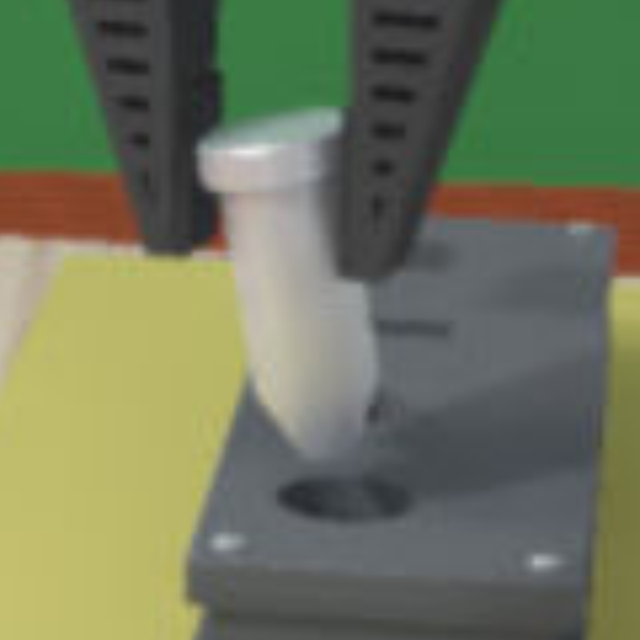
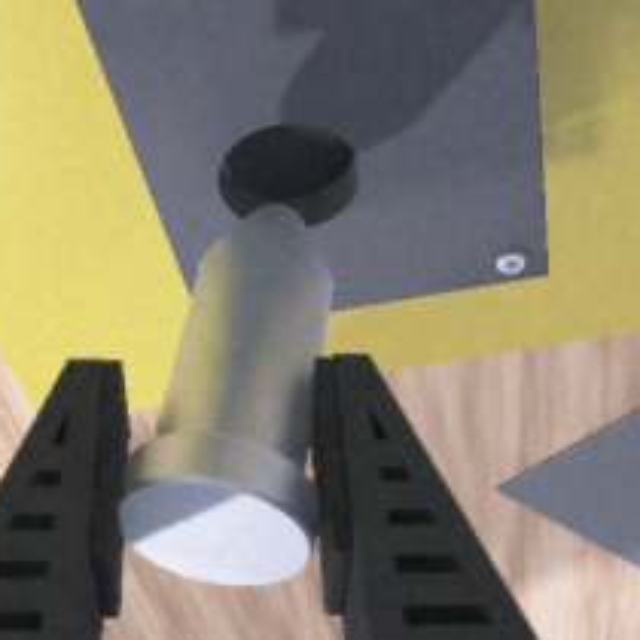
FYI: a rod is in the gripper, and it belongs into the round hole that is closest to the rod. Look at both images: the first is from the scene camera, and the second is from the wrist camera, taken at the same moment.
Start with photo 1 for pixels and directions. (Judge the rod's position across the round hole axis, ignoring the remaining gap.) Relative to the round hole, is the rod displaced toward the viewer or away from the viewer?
Toward the viewer
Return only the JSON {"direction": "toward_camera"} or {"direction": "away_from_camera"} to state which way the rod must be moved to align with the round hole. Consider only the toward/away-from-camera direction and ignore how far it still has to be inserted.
{"direction": "away_from_camera"}
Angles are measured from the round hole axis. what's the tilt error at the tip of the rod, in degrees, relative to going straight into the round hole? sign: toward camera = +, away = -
+2°
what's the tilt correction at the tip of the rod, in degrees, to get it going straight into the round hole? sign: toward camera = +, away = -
-2°
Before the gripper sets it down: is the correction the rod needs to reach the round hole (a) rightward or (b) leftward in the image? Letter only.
a
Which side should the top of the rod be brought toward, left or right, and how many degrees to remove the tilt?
Right, 11°
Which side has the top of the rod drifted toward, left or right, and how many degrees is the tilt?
Left, 11°
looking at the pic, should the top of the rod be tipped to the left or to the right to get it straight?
right
